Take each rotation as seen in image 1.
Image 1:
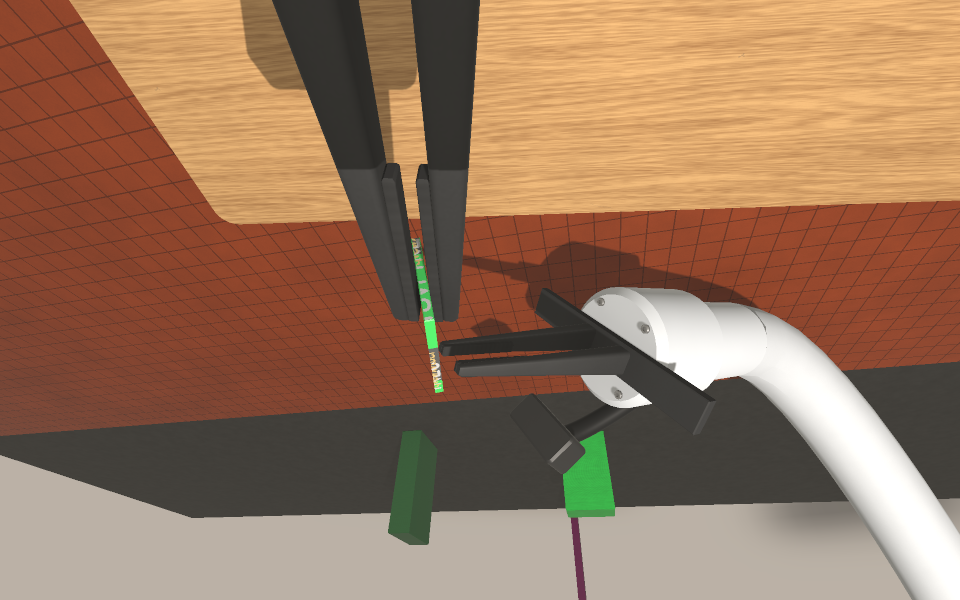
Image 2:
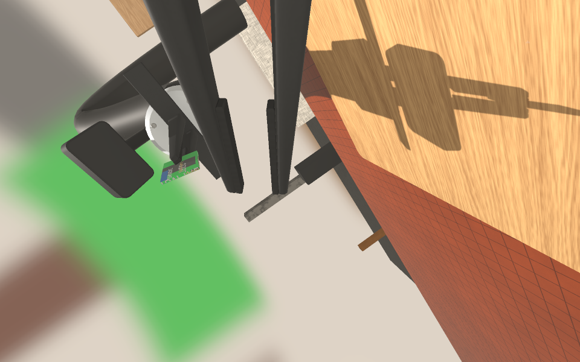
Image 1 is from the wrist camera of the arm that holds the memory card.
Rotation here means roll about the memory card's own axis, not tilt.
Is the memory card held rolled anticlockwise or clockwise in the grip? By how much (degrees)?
Anticlockwise, 14 deg
